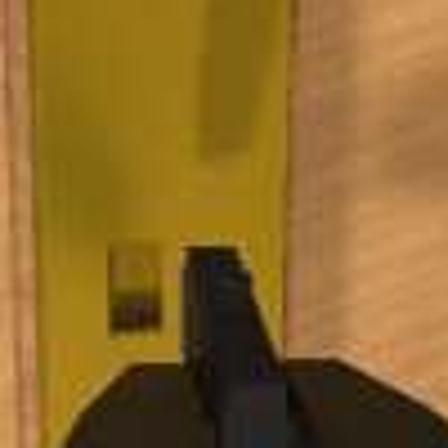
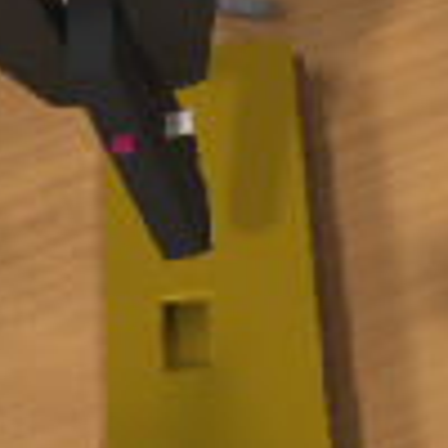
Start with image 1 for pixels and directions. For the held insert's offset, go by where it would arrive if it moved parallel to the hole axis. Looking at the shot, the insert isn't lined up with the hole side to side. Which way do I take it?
Left
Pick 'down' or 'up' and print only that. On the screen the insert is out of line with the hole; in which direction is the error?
up
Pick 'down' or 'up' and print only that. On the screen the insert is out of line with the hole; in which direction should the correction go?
down
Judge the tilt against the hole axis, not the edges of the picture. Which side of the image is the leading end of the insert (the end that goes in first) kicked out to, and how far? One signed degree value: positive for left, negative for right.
-10°
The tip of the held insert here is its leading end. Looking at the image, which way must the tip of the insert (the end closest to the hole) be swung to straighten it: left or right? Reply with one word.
left
